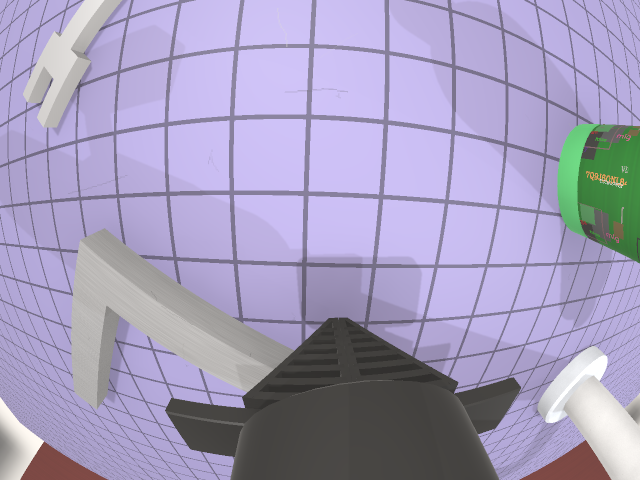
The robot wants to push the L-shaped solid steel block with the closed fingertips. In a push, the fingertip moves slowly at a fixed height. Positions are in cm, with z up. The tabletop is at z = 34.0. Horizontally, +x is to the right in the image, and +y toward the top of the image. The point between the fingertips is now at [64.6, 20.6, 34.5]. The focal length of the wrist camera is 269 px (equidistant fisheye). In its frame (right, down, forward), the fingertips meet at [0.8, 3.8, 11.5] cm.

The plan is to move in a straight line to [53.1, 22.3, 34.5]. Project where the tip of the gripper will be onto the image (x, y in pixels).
[110, 283]

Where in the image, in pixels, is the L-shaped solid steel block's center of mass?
[151, 351]

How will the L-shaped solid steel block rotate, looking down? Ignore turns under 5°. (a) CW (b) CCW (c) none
b

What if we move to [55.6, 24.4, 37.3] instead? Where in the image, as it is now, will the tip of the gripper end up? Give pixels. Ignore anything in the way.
[98, 267]

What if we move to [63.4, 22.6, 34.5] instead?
[311, 285]

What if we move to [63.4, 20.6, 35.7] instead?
[310, 341]

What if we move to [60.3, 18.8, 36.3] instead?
[240, 379]
